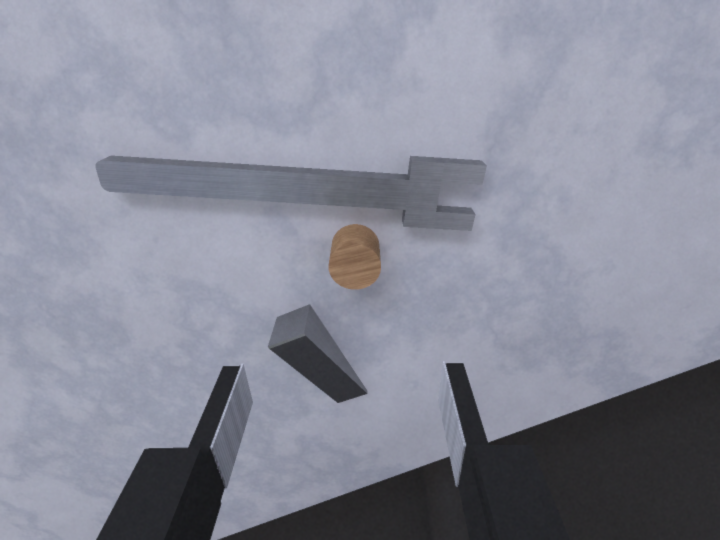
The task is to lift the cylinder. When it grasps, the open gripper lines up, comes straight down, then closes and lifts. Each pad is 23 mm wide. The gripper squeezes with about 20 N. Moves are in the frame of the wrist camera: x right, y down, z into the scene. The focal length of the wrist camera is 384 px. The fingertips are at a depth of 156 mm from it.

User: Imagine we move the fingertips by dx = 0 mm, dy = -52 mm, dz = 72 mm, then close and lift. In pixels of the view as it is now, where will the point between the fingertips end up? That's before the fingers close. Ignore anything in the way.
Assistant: (348, 258)

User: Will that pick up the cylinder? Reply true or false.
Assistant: true
